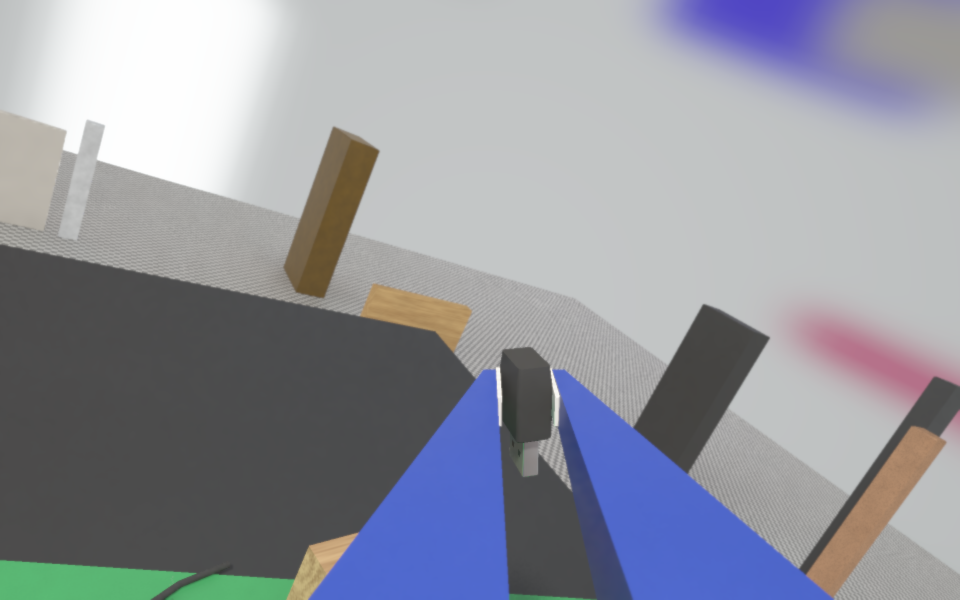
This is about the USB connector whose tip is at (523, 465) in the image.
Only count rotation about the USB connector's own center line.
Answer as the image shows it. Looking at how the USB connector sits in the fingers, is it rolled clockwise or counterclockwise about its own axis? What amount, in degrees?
Counterclockwise, 15.5 degrees
